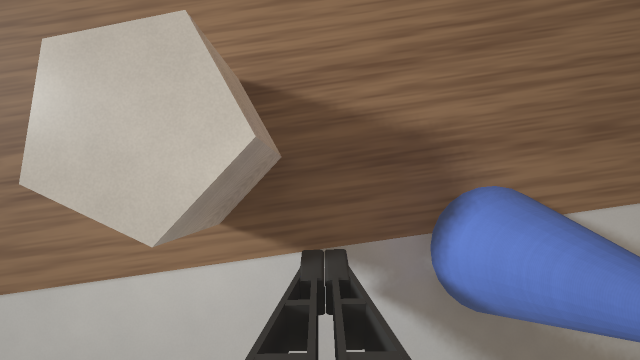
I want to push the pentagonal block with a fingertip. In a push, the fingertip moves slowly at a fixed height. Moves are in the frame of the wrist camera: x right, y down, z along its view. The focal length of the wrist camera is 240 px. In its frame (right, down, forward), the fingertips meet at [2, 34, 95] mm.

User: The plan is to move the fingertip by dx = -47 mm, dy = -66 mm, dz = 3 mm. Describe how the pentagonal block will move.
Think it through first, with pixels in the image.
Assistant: The push goes from [324, 265] to [210, 100].
In the image, it goes mostly up.
The center of mass is at [176, 138]. Projected to the push's height, it's at [186, 141].
The push's line passes right of the center of mass.
Pushing up, right of the center of mass, turns it counterclockwise.
Answer: It slides, and turns counterclockwise by about 35° (seen from above).

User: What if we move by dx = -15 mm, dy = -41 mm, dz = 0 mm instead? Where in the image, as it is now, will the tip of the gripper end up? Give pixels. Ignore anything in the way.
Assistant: [286, 162]

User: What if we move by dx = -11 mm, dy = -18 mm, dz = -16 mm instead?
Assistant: [290, 226]
